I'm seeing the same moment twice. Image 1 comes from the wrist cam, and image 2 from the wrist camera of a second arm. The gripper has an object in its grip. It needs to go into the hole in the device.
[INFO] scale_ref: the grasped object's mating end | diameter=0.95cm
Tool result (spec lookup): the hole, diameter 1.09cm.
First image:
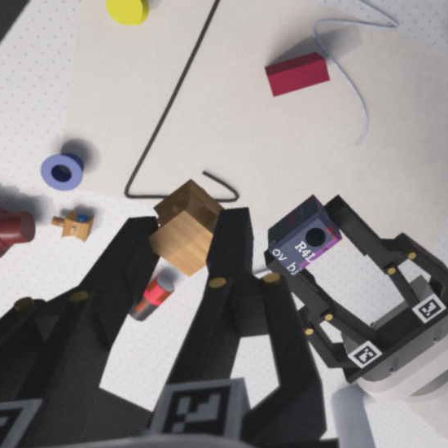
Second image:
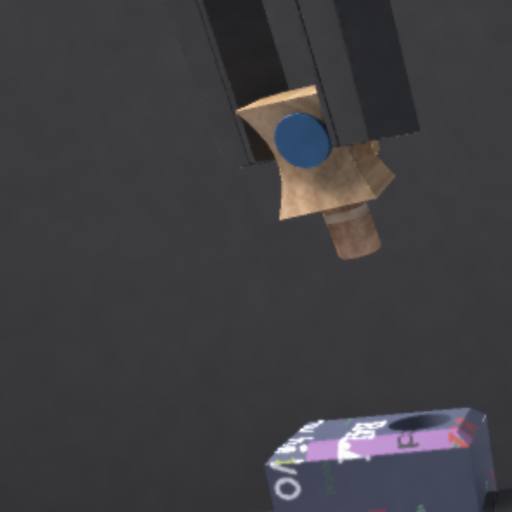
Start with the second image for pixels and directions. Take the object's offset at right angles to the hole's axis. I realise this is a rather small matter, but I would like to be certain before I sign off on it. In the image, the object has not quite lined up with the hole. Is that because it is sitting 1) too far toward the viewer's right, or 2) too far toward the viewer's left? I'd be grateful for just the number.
2
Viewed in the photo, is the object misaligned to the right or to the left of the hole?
Left
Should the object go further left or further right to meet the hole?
right
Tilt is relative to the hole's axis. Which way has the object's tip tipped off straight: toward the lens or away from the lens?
Away from the lens, by 7.9°.
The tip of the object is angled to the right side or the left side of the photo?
It is angled to the right side.
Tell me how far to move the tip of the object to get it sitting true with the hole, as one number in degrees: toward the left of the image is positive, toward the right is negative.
10.0°
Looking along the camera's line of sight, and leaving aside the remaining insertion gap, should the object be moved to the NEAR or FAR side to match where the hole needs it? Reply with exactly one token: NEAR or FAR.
NEAR
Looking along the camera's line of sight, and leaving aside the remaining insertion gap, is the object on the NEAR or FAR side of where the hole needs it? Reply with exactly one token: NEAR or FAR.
FAR
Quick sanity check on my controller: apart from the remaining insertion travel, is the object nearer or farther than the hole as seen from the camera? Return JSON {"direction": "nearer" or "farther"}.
{"direction": "farther"}
